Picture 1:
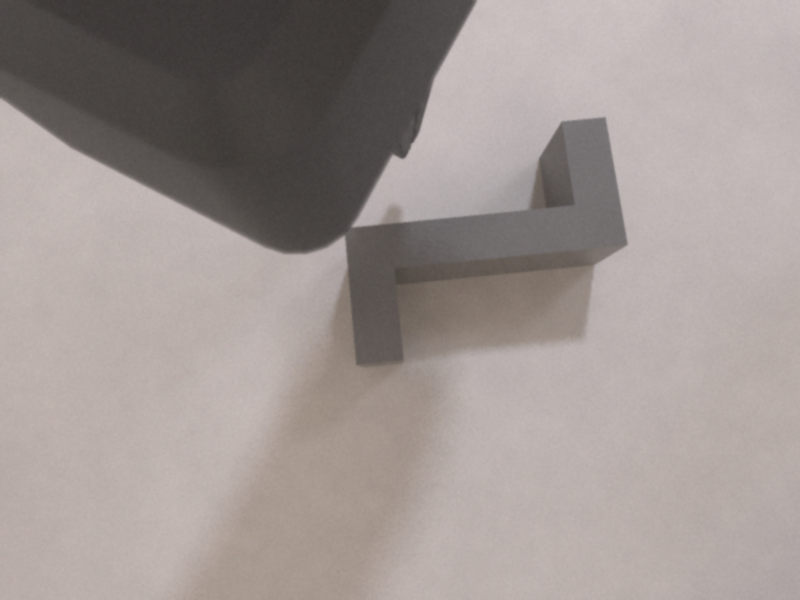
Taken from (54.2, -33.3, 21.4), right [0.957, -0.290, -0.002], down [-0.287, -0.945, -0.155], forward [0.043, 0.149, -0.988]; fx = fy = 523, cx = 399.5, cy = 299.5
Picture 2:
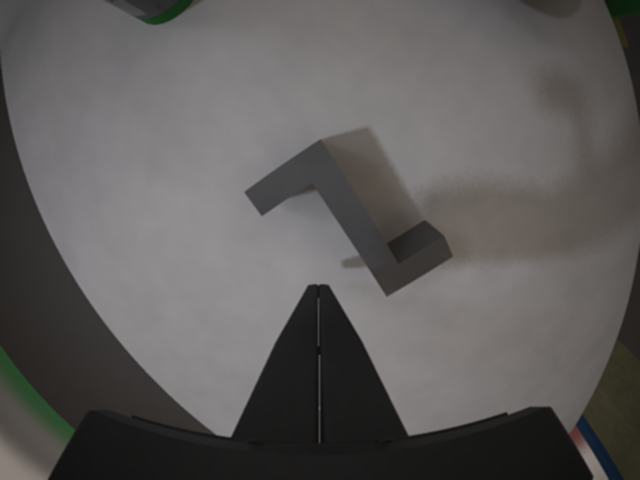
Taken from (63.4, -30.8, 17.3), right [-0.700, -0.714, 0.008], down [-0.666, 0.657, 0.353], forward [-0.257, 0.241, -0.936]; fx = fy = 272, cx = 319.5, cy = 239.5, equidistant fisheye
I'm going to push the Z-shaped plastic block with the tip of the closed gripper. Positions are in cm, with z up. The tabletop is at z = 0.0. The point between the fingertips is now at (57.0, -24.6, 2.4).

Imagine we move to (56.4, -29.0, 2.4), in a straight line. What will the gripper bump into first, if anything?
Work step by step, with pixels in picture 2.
Path of the gripper's tip: (318, 287) to (377, 249)
Height above the table: 2.4 cm to 2.4 cm
After 2.6 cm, a finger hits the Z-shaped plastic block at (394, 292).
Answer: The Z-shaped plastic block

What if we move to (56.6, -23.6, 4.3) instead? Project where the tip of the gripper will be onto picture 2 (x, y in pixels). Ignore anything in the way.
(311, 317)

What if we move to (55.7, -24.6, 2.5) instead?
(332, 300)
